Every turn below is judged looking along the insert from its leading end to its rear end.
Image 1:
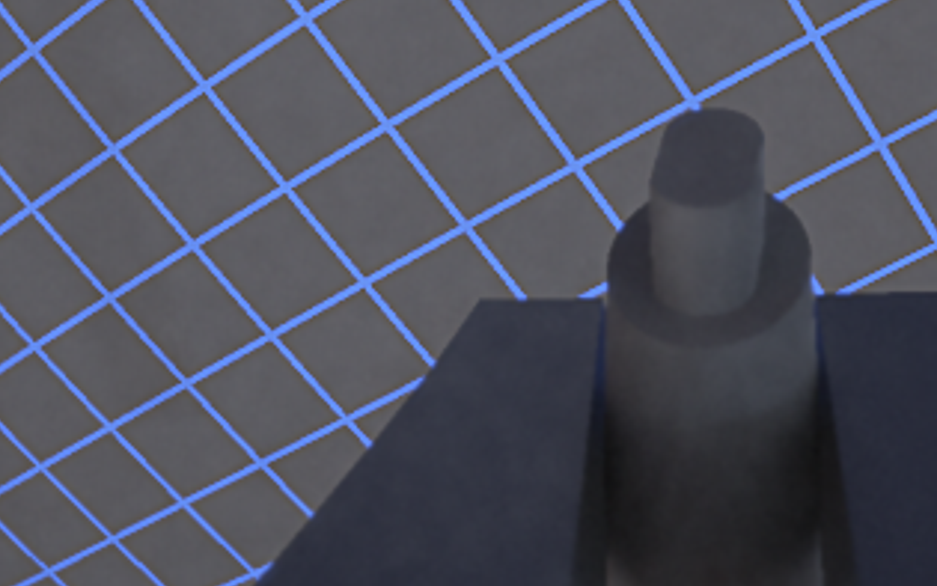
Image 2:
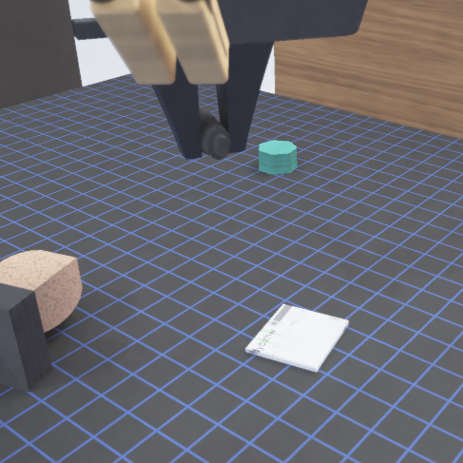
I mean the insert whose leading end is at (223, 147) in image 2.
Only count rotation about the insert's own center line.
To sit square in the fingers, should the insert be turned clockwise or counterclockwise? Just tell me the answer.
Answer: Counterclockwise
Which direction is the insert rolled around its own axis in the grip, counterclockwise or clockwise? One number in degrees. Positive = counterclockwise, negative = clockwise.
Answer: -8
